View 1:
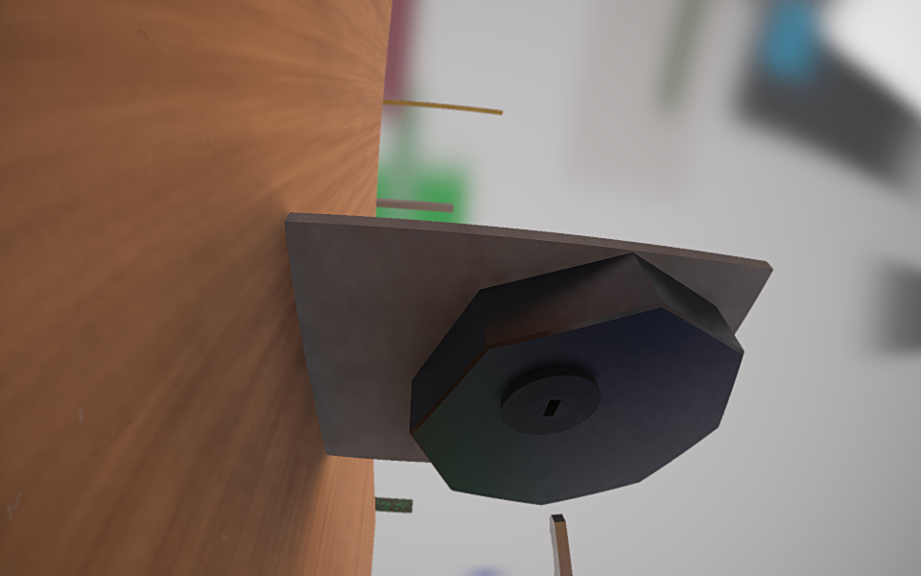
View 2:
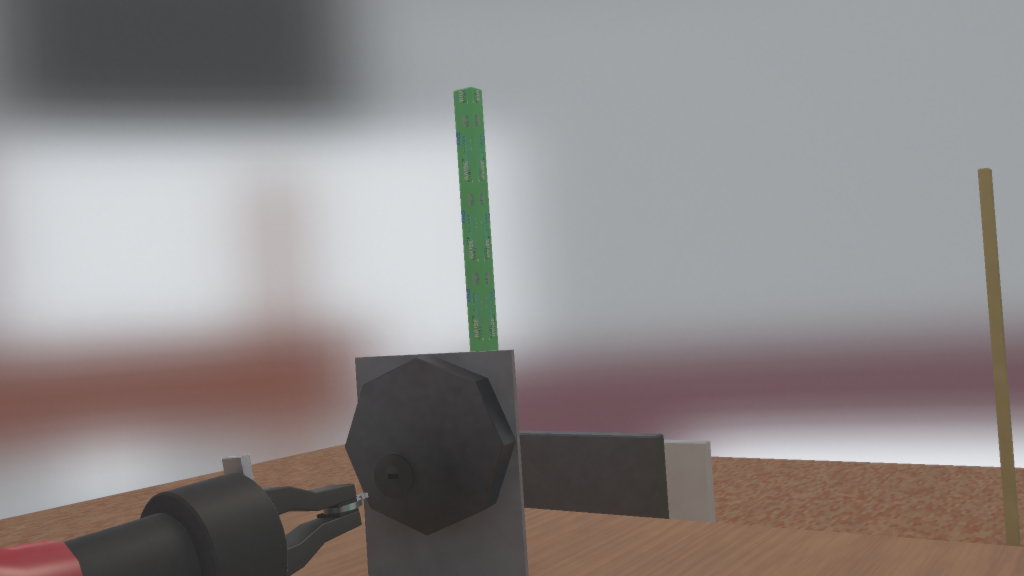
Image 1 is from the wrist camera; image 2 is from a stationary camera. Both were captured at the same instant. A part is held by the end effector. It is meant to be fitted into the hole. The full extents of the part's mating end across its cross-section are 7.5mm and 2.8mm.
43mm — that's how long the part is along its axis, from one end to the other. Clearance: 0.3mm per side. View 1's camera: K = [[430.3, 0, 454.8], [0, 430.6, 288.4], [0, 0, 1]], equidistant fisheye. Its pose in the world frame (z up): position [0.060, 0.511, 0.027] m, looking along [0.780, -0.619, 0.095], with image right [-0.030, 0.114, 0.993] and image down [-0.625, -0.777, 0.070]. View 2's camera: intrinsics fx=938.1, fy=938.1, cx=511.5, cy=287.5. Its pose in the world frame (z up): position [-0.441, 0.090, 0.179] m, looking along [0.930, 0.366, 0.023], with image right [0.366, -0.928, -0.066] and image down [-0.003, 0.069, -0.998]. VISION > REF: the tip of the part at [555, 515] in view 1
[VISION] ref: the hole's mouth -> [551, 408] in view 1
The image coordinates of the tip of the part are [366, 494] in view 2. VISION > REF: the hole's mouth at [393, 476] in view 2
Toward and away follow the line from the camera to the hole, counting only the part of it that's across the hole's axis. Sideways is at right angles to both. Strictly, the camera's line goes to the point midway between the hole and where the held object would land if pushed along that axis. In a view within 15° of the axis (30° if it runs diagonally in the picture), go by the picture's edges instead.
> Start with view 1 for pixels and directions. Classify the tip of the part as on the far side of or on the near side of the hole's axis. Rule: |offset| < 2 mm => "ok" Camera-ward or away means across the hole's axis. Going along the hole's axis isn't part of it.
near side
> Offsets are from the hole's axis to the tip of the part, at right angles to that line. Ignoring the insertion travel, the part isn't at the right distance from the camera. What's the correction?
Move it farther from the camera.
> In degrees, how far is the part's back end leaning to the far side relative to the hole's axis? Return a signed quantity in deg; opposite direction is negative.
1
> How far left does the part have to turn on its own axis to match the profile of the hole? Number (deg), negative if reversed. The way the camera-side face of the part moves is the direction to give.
-7
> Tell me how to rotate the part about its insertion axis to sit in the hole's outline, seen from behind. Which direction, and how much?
Clockwise, 7 degrees
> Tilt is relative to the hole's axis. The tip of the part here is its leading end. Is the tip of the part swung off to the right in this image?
Yes.
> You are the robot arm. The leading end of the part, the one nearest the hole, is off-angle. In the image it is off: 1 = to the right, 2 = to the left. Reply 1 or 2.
1
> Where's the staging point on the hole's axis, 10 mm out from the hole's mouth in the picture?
[557, 436]
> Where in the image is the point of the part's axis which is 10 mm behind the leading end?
[560, 553]
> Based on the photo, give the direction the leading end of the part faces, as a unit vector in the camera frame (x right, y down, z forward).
[0.00, -0.65, 0.76]
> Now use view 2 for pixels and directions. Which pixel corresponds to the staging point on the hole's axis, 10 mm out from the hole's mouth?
[386, 479]
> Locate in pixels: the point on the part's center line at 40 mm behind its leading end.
[335, 509]
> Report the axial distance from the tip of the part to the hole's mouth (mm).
34.5 mm
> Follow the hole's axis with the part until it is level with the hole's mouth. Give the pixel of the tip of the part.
[392, 484]
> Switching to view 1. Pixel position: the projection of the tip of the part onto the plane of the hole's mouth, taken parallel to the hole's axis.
[536, 405]
